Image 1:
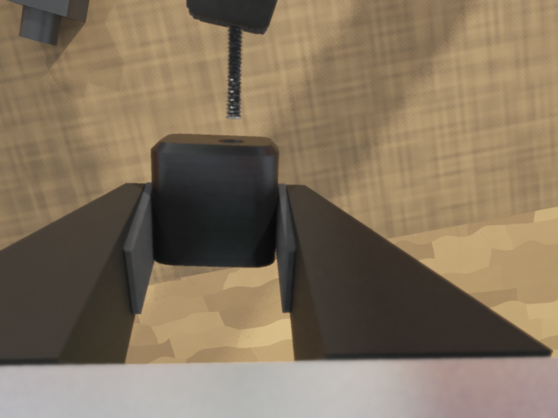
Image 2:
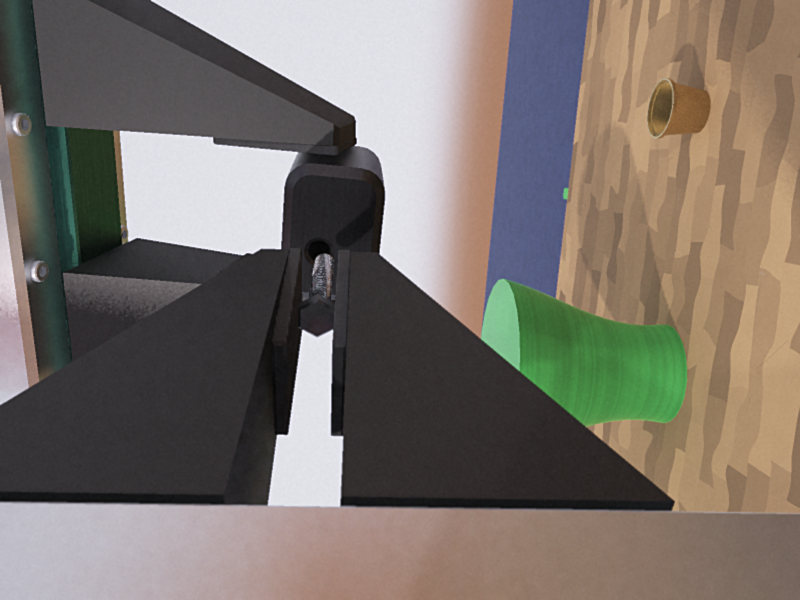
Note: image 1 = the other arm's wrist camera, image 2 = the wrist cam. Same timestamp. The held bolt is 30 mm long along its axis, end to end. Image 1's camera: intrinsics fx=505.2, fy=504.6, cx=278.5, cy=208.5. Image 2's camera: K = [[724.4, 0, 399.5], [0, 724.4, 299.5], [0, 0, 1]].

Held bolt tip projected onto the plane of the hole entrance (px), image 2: (325, 254)
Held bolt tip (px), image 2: (324, 262)

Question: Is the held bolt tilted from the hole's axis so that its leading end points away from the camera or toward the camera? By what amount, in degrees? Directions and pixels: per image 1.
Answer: 0 deg
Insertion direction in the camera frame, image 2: [-0.05, -0.37, 0.93]

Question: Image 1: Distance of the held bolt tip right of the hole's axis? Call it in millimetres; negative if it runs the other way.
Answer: +0.4

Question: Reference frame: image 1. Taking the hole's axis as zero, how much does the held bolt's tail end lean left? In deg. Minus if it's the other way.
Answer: 0
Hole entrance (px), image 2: (319, 252)
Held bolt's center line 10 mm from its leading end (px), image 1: (234, 74)
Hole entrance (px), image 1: (231, 141)
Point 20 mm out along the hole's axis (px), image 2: (313, 285)
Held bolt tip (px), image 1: (233, 118)
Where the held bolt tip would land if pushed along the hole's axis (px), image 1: (233, 140)
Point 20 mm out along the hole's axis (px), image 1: (233, 52)

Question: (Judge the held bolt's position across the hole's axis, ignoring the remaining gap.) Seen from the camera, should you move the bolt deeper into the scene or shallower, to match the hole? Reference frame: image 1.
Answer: Shallower

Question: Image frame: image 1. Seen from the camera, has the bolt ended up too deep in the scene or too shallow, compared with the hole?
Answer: Too deep
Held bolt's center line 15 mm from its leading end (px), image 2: (321, 288)
